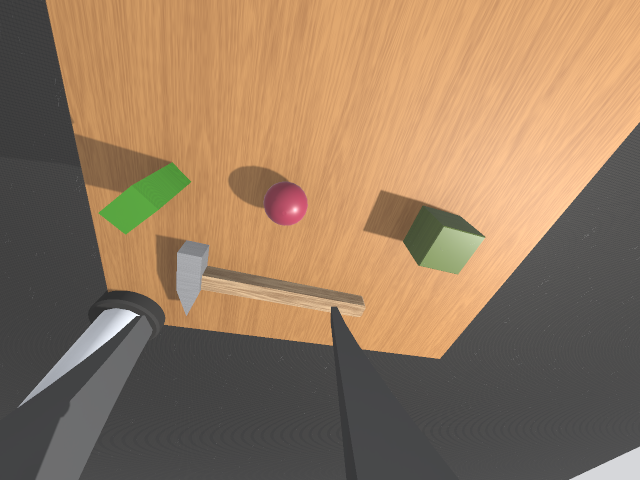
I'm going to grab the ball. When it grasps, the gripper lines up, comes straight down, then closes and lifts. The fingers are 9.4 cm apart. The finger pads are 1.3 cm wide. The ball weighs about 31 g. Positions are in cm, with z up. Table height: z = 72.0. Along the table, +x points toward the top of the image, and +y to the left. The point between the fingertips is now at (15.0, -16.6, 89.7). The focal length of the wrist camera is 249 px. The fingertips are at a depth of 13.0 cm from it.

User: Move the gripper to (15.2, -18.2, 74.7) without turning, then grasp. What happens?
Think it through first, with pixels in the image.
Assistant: Open fingertips: (241, 202) and (333, 200)
Their height above the table: 2.7 cm
Way in: clear.
The fingers overlap it by 1.9 cm from their tips.
Width at the pads: 4.4 cm
Once gripped, the pads press on it about 10° from head-on.
Weight: about 31 g
Center of mass: (285, 203), 0.4 cm horizontally from the middle of where it's gripped
The pads can hold that.
Answer: It's held firmly, and lifts cleanly.

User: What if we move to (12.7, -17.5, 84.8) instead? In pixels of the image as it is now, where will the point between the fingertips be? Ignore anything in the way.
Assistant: (272, 287)

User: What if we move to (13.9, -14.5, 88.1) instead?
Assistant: (214, 311)

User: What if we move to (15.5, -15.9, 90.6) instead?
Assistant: (221, 325)

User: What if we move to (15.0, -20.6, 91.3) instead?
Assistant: (320, 341)
